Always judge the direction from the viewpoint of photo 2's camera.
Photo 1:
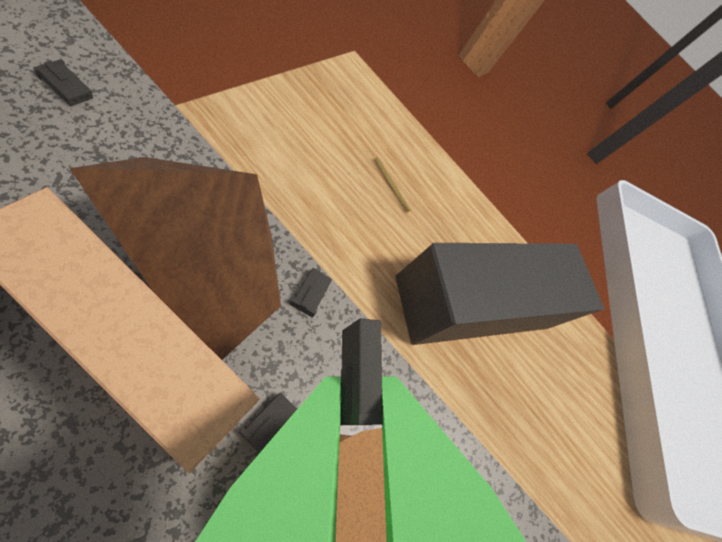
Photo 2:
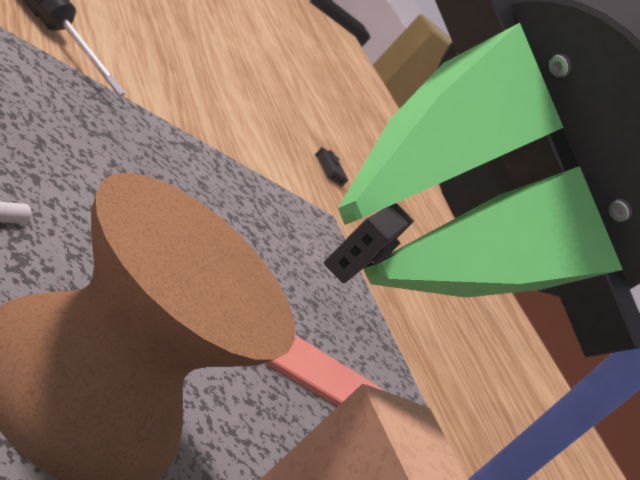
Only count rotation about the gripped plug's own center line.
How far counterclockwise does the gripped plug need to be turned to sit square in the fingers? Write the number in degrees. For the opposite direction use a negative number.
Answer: -22
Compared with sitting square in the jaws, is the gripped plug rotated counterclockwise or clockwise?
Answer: Counterclockwise
